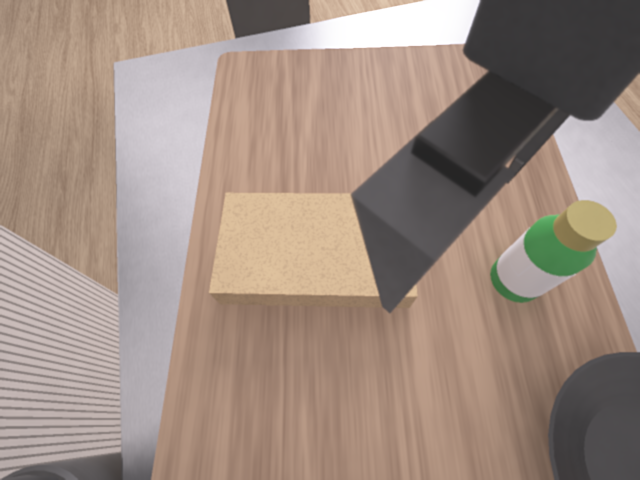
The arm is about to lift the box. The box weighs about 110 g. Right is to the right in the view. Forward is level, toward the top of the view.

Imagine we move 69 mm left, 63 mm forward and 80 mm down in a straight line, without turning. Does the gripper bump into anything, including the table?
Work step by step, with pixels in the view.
Path of the gripper's tip: (452, 238) to (326, 214)
Height above the table: 119 mm to 39 mm
Nothing is in the way.
Answer: No.
